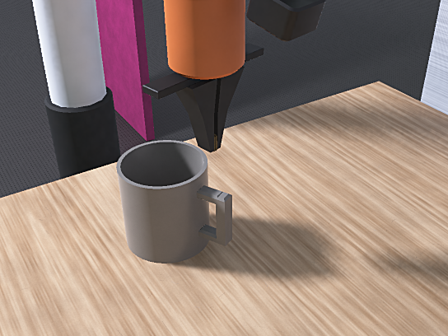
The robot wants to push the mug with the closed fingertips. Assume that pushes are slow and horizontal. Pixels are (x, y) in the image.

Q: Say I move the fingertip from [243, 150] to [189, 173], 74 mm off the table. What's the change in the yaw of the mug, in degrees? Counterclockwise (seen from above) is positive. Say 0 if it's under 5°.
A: -10
